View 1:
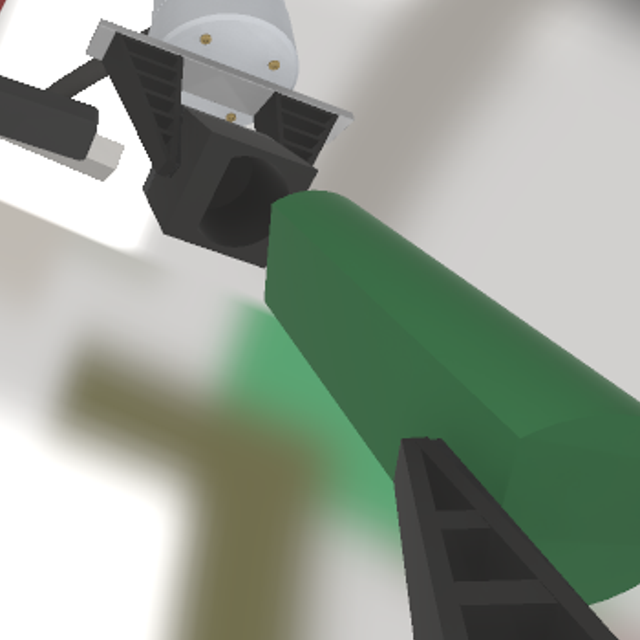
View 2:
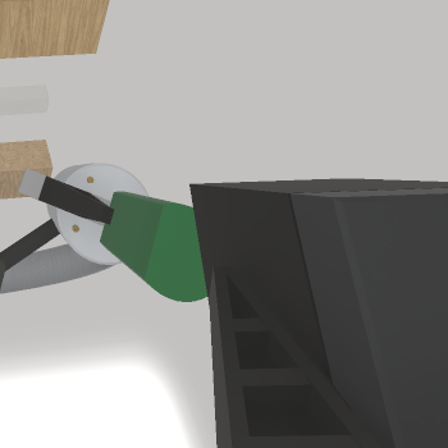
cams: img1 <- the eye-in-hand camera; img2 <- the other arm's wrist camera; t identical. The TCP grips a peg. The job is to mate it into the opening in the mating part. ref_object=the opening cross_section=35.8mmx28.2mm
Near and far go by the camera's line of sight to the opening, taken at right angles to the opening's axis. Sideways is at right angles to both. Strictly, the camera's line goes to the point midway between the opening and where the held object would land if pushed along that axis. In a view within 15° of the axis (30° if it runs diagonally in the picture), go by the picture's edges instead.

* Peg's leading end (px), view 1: [305, 251]
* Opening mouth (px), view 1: [239, 202]
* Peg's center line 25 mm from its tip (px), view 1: [357, 303]
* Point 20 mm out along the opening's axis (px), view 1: [260, 225]
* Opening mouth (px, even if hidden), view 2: [285, 265]
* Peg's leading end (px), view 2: [179, 251]
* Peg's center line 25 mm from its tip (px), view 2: [156, 239]
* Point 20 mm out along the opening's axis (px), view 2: [240, 249]
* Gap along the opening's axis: 0.0546 m
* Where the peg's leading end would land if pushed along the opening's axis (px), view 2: [274, 296]
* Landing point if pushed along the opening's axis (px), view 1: [237, 182]
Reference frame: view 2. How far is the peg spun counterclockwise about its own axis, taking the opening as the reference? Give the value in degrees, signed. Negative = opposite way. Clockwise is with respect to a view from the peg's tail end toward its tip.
23
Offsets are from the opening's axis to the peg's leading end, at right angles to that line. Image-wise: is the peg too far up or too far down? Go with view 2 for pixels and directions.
Too far down
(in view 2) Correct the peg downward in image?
No
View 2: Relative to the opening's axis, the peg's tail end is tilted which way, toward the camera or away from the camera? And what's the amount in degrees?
Away, 1°
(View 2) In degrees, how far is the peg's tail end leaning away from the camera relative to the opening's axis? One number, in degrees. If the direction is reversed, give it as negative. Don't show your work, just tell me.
1
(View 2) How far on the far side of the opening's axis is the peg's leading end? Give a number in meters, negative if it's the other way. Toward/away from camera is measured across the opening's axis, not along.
-0.0012
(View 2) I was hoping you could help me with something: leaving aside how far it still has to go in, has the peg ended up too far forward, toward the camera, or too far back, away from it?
forward
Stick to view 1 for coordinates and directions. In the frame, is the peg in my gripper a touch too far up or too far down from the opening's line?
up
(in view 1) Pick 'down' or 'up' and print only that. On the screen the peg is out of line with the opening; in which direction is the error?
up
